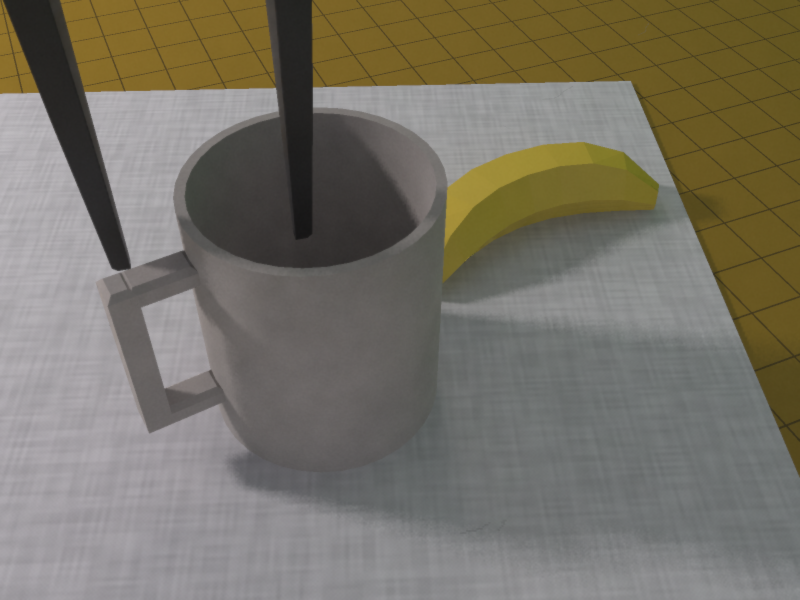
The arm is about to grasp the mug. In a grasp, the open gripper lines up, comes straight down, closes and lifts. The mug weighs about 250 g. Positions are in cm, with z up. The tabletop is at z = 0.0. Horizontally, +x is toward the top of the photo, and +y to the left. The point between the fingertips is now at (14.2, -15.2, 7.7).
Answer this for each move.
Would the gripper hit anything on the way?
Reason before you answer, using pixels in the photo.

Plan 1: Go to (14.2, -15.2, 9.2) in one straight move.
Path of the gripper's tip: (213, 249) to (206, 211)
Height above the table: 7.7 cm to 9.2 cm
Nothing is in the way.
Answer: No.
